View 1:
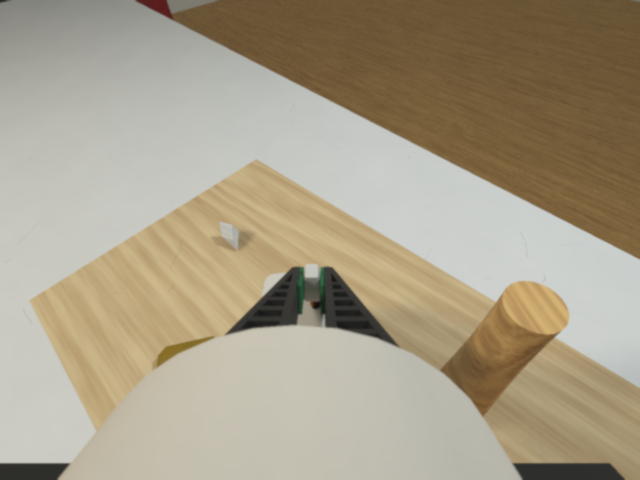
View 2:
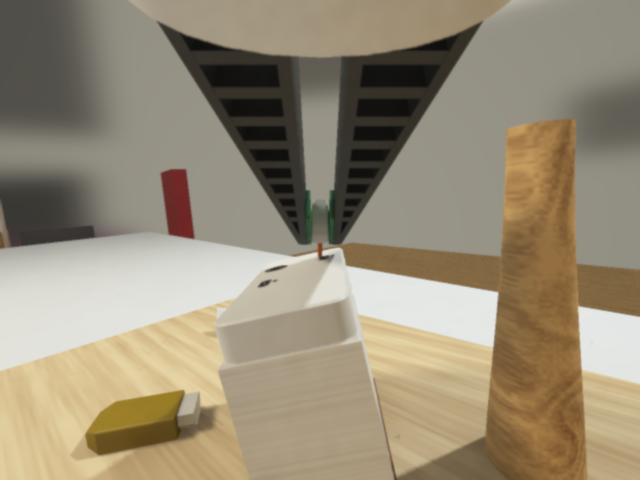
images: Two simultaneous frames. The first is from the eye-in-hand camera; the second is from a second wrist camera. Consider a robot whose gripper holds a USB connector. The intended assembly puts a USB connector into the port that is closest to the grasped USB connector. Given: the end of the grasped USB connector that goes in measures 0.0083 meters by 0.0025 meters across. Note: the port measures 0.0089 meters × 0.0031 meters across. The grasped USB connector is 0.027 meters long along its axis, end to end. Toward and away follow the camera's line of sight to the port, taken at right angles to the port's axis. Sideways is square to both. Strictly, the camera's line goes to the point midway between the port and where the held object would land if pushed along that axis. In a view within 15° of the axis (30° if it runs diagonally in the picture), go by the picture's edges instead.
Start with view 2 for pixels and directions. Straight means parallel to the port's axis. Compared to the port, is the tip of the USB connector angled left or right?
Left.
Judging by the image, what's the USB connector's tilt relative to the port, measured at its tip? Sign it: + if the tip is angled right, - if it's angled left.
-13°
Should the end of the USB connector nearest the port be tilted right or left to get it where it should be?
right
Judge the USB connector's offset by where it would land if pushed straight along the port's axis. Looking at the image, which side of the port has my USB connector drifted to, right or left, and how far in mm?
Left, 1.6 mm
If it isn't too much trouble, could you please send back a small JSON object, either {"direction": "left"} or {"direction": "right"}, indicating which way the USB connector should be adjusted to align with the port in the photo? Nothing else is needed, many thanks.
{"direction": "right"}
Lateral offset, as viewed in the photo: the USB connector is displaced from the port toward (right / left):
Left
